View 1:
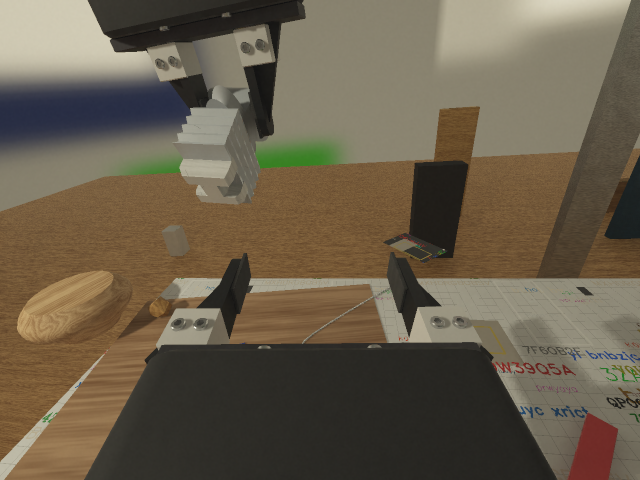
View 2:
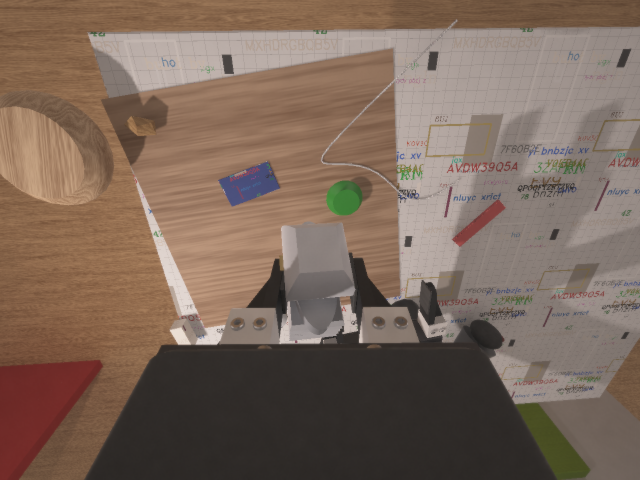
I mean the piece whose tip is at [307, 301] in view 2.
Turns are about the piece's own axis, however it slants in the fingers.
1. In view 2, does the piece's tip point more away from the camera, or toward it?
away
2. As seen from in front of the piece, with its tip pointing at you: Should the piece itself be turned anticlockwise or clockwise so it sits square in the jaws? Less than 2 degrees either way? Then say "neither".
anticlockwise
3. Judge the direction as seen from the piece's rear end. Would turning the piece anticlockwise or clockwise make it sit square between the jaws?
clockwise
